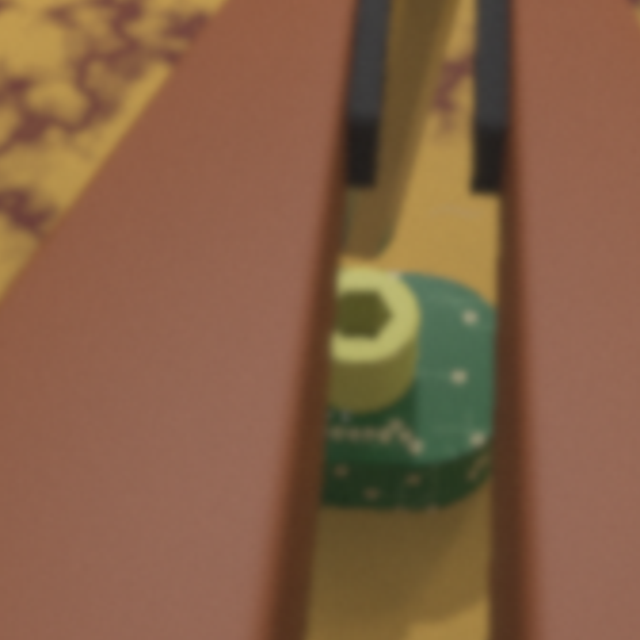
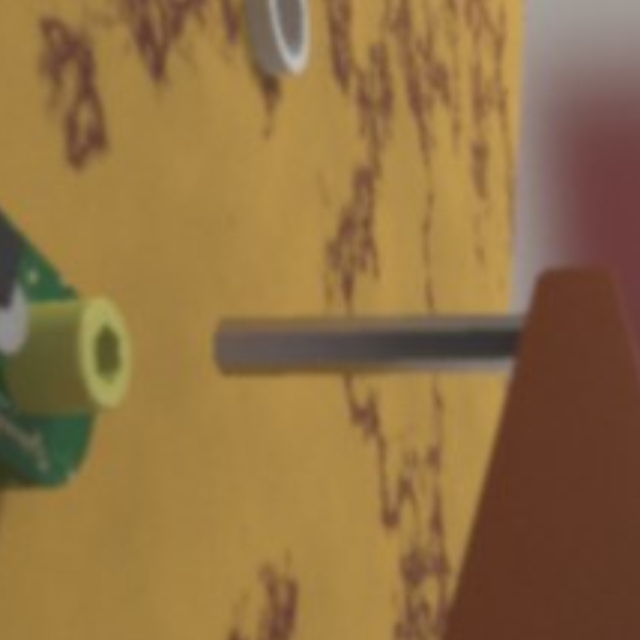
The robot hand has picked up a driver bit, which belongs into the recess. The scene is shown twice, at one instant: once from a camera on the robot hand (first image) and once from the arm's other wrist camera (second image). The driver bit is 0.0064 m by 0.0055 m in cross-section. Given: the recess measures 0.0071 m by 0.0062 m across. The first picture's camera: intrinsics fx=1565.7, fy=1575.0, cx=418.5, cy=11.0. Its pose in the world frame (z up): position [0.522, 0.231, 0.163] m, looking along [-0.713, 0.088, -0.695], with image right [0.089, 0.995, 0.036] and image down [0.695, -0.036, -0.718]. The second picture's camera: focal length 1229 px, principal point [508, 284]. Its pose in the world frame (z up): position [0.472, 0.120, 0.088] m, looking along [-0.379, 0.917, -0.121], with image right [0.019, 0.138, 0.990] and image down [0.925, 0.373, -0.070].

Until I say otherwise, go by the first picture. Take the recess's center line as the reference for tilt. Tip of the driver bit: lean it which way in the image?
Right
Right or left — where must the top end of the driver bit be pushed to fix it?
It must be pushed to the left.
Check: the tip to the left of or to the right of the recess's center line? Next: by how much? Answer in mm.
0.1 mm left
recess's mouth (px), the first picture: [360, 314]
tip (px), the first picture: [360, 239]
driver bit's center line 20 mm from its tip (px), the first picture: [396, 98]
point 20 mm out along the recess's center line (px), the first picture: [362, 189]
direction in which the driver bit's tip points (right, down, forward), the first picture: [-0.18, 0.72, 0.67]
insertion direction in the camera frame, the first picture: [-0.04, 0.72, 0.70]
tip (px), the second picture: [218, 347]
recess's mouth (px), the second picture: [107, 354]
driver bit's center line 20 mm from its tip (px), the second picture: [406, 344]
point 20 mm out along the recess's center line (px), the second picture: [287, 342]
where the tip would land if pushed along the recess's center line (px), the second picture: [107, 354]
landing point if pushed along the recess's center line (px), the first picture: [359, 314]
